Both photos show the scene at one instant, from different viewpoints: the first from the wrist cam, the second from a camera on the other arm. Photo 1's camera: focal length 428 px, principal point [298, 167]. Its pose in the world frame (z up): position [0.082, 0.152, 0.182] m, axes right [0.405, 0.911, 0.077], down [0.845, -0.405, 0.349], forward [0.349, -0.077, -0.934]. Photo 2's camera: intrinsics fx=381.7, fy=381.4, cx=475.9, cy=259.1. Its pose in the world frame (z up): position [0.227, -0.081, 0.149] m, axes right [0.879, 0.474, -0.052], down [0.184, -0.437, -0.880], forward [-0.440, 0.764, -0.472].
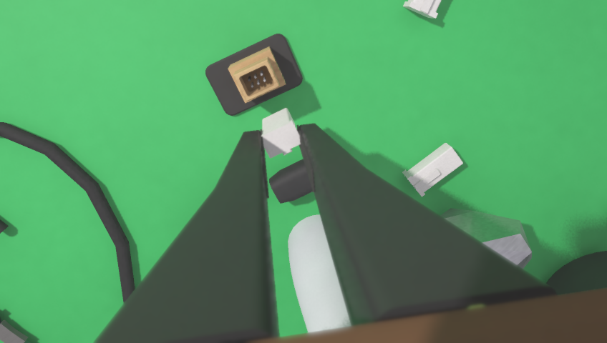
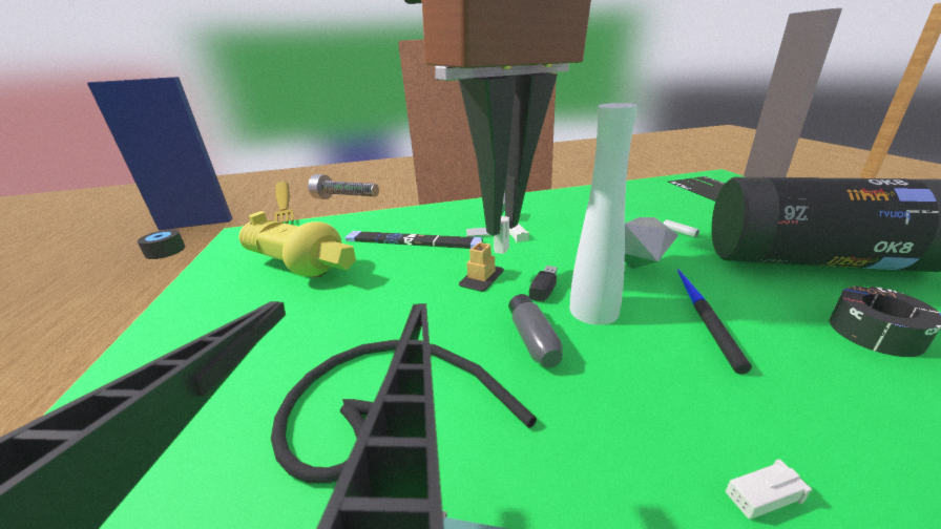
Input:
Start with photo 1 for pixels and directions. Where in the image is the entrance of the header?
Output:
[256, 81]
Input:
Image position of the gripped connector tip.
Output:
[278, 122]
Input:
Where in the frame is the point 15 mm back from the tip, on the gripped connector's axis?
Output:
[280, 132]
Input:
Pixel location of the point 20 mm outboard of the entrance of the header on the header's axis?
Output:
[256, 91]
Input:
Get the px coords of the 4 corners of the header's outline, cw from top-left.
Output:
[238, 77], [265, 64], [275, 84], [248, 97]
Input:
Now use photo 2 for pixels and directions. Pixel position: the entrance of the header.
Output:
[480, 246]
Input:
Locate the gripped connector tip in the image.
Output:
[501, 250]
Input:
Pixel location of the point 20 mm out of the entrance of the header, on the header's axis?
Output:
[479, 221]
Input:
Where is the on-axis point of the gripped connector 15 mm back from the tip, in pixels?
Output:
[501, 231]
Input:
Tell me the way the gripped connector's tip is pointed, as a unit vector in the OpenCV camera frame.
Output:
[0.05, 0.88, 0.47]
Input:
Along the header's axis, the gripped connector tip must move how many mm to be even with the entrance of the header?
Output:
0.1 mm
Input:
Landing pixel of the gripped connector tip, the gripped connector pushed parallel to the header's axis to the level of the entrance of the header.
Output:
[501, 250]
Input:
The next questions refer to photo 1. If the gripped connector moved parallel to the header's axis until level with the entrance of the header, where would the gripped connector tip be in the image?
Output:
[278, 121]
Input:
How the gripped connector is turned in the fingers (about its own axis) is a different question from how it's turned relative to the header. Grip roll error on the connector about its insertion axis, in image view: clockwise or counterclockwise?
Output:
counterclockwise
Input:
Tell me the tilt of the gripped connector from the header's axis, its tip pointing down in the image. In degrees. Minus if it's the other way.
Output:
0
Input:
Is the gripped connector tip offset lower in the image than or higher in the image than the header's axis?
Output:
Lower
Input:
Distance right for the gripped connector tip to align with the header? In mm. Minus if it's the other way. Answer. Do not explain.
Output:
-7.6
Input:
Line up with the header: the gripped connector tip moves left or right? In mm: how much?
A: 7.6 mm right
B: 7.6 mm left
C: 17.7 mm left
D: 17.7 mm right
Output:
B
